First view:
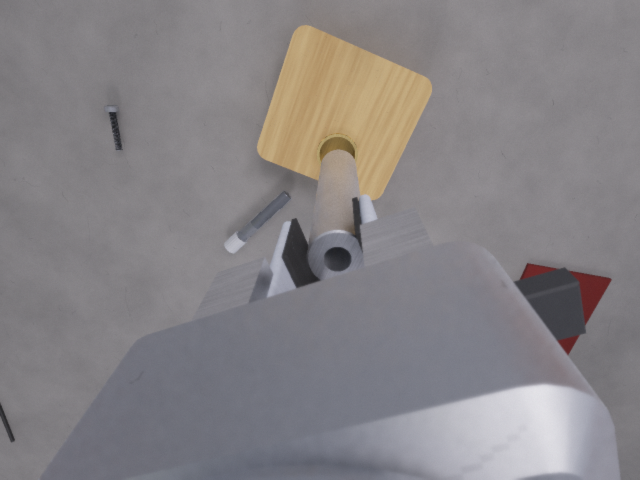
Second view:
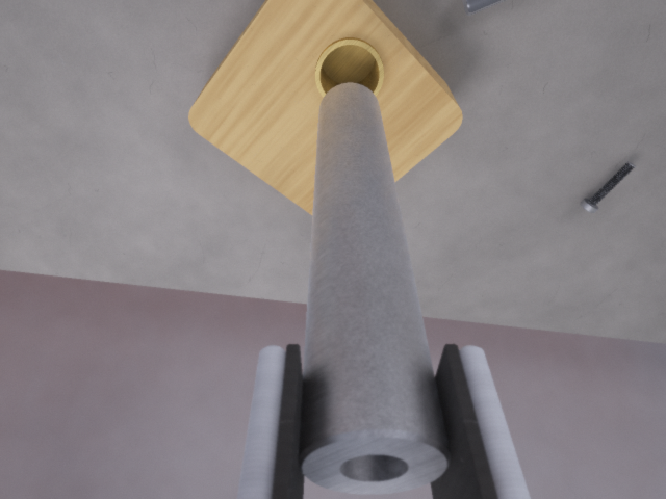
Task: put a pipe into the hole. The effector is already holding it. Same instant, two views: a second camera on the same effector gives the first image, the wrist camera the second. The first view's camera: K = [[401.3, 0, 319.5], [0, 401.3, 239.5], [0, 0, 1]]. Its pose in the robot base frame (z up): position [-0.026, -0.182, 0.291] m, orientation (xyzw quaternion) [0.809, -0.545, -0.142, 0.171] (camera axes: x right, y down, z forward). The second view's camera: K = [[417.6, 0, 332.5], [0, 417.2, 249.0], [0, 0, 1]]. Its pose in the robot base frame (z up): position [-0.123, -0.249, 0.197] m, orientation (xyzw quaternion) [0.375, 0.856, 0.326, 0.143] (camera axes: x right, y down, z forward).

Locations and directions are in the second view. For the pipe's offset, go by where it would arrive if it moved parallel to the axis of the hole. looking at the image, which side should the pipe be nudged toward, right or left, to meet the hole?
right

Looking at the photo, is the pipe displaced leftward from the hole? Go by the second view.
Yes

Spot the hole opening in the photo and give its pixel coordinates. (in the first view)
[337, 154]

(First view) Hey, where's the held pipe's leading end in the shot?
[338, 167]

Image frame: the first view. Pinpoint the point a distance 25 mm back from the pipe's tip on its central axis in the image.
[338, 180]

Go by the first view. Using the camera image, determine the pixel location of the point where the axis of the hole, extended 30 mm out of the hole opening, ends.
[337, 167]

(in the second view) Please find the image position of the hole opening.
[349, 76]

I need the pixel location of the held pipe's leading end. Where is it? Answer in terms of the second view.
[349, 113]

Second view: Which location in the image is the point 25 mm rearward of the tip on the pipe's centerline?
[351, 150]

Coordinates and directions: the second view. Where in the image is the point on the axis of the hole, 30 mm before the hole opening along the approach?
[352, 108]

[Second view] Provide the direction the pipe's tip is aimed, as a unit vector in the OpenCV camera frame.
[0.00, -0.67, 0.75]

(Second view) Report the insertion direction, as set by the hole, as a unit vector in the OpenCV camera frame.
[0.00, -0.67, 0.75]

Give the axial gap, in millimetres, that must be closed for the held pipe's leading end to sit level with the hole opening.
33 mm

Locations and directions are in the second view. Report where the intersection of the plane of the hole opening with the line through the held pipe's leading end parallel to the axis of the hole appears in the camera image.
[346, 77]

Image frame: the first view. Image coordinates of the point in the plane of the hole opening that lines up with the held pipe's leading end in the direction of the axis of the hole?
[338, 153]
